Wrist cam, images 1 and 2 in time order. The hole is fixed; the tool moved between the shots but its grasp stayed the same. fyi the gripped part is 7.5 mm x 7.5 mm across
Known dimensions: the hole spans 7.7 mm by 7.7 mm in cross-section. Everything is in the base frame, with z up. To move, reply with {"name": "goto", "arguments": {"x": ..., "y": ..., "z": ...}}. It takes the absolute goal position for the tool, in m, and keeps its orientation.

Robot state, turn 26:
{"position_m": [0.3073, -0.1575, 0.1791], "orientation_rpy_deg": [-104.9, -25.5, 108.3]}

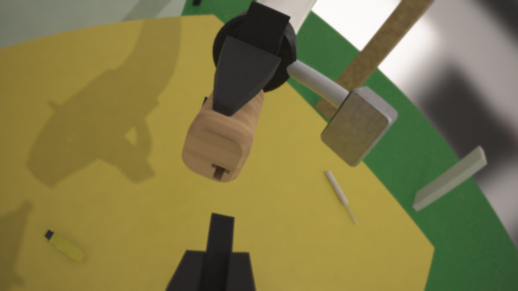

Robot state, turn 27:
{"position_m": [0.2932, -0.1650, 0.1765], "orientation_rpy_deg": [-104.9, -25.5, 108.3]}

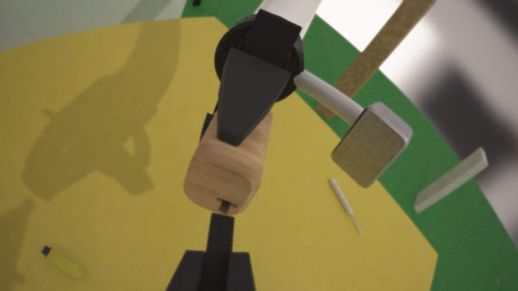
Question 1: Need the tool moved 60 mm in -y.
{"name": "goto", "arguments": {"x": 0.2932, "y": -0.2250, "z": 0.1765}}
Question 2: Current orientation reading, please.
[-104.9, -25.5, 108.3]
